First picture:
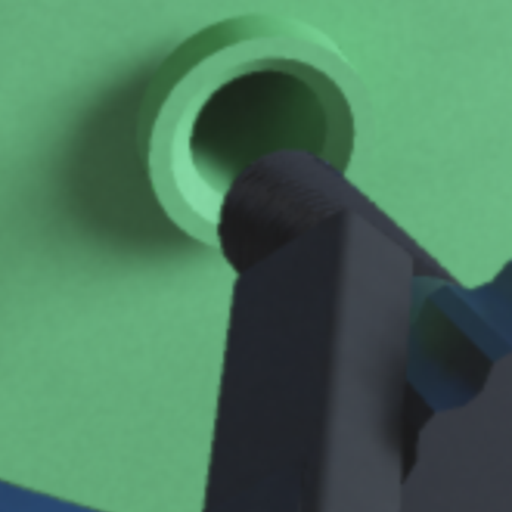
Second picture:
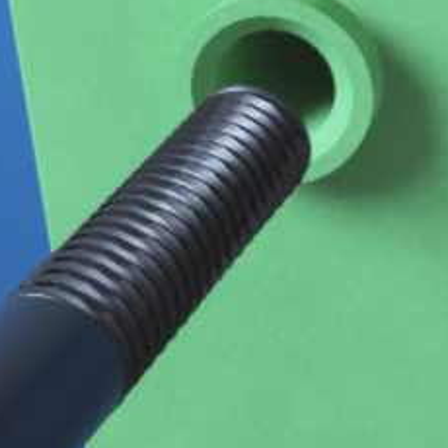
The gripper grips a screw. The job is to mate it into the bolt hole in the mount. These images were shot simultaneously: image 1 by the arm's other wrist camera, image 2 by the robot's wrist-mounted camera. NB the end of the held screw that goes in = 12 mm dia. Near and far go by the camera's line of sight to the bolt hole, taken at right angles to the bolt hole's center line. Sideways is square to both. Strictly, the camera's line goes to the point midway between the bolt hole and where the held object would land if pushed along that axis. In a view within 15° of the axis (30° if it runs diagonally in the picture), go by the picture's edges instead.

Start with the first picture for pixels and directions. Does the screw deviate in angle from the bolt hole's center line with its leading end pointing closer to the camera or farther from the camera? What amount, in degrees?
11 deg farther

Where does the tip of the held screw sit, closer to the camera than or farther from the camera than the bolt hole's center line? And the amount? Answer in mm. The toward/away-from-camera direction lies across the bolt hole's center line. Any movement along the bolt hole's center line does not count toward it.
0 mm
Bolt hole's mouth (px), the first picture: [264, 145]
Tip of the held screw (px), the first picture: [285, 219]
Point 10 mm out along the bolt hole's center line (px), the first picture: [293, 194]
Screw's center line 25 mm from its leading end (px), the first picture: [363, 306]
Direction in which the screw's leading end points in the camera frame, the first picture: [-0.33, -0.06, 0.94]
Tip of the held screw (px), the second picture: [254, 138]
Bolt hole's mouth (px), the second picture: [269, 93]
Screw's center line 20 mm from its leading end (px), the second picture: [160, 242]
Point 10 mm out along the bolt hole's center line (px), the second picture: [243, 125]
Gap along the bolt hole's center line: 12 mm
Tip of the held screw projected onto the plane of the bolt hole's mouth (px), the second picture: [284, 97]
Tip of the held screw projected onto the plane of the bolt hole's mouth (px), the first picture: [250, 158]

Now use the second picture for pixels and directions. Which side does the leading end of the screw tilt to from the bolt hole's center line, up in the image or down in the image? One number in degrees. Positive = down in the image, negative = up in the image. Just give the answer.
-8
